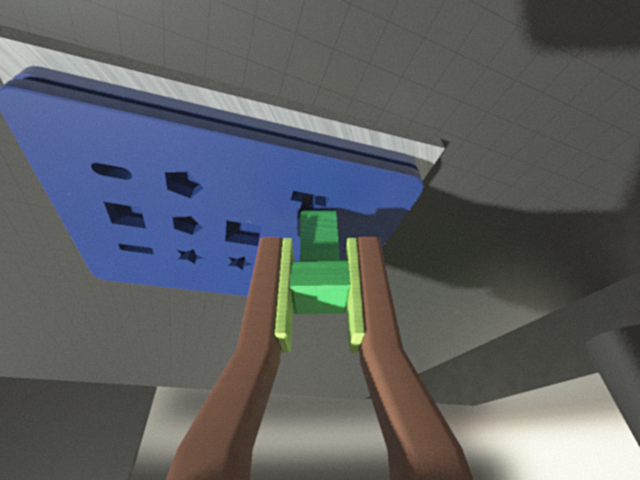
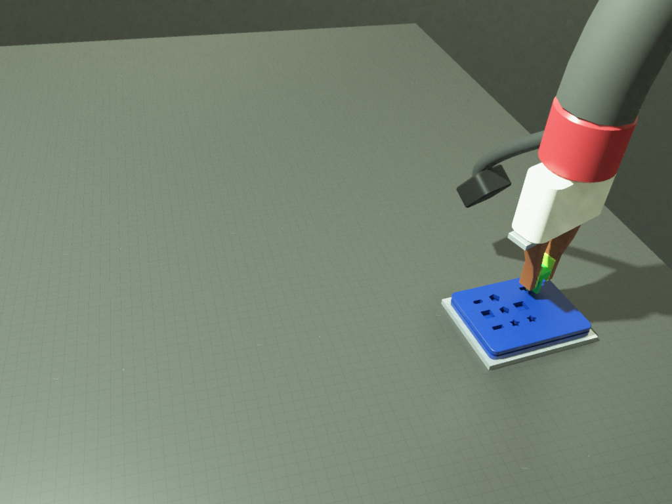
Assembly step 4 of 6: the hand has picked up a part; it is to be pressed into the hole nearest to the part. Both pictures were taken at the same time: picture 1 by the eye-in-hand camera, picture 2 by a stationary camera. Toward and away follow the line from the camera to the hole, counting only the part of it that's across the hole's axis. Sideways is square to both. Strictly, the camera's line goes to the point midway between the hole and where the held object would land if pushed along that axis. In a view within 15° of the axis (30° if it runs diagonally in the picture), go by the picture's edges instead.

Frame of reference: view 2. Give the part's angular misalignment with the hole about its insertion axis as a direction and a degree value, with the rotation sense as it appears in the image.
anticlockwise 16 deg
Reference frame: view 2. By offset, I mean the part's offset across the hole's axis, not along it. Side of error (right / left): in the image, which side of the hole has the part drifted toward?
Right
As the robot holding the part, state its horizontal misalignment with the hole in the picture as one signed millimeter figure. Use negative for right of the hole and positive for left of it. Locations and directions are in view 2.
-6.1 mm
